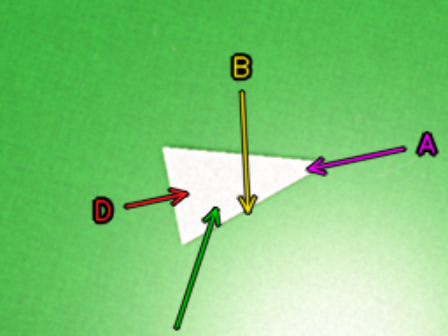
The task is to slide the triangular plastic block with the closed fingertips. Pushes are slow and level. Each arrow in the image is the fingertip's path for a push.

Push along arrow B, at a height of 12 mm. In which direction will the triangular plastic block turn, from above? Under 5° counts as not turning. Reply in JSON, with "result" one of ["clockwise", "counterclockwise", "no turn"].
{"result": "clockwise"}

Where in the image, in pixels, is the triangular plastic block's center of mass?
(225, 186)

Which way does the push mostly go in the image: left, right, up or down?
down
